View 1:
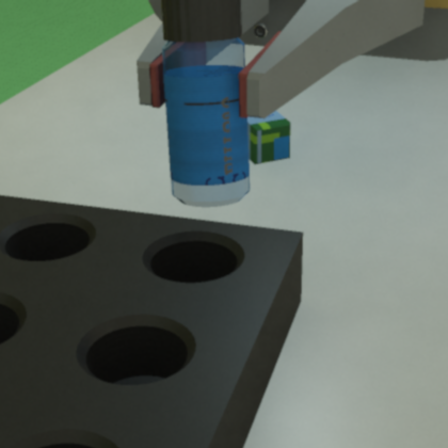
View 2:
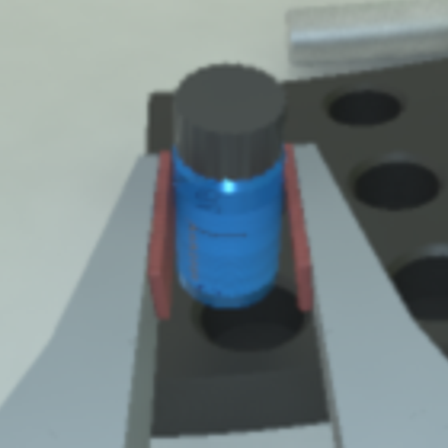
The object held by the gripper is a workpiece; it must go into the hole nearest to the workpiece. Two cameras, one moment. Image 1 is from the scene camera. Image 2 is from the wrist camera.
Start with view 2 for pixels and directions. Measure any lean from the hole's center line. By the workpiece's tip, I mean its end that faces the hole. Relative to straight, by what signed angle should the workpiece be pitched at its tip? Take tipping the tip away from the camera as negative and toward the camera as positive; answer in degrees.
+10°

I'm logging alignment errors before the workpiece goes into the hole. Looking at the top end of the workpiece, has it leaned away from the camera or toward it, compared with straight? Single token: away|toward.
toward

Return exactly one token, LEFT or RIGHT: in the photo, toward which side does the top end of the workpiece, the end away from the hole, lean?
RIGHT

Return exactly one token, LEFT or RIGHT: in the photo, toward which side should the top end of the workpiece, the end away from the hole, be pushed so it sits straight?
LEFT

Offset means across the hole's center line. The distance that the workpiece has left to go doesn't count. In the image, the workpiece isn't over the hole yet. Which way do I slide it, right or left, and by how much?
Right, 4.2 mm

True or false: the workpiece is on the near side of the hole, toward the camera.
True

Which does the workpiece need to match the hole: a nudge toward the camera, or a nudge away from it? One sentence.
It needs a nudge away from the camera.
